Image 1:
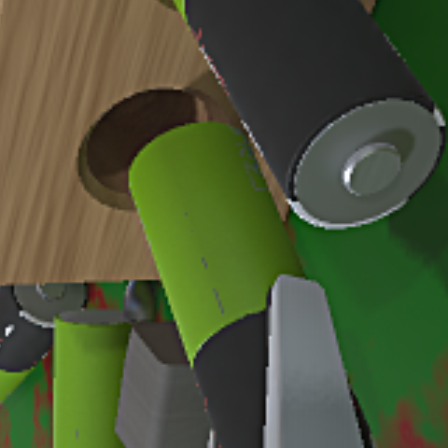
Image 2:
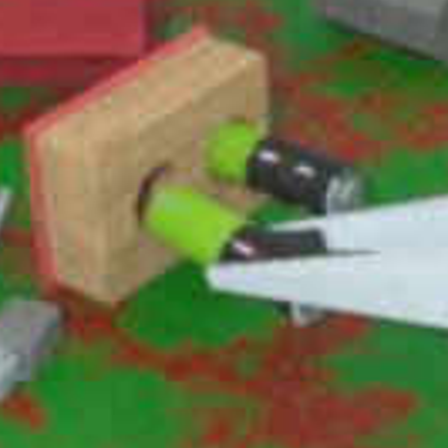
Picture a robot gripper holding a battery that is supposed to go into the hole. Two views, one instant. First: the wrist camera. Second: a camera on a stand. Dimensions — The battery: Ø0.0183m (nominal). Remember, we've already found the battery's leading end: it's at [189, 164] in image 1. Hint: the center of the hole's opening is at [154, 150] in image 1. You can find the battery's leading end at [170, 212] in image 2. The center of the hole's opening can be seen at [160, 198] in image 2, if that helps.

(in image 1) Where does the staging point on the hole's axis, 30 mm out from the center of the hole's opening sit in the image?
[226, 297]
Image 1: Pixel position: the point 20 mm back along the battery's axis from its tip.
[231, 275]
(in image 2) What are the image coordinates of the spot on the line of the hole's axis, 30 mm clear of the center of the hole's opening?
[236, 228]
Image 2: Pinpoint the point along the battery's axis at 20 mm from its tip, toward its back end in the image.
[213, 237]
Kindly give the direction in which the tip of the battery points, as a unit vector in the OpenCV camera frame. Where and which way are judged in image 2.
[-0.62, -0.45, 0.64]
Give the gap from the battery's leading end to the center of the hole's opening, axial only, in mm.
3.5
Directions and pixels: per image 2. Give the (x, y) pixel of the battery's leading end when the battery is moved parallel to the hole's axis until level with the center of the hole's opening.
[161, 209]
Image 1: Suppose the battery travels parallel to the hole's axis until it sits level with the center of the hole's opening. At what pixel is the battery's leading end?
[181, 149]
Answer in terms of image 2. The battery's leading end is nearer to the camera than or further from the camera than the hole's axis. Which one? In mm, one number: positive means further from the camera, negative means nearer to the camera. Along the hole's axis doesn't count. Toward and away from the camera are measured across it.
2.9
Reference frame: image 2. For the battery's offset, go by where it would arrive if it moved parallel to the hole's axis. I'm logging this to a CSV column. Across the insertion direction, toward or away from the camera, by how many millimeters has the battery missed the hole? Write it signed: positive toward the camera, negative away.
-2.9
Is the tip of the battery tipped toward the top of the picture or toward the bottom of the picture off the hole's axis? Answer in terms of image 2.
up
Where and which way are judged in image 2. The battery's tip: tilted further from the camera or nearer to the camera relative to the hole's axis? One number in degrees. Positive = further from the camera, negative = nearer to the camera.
6
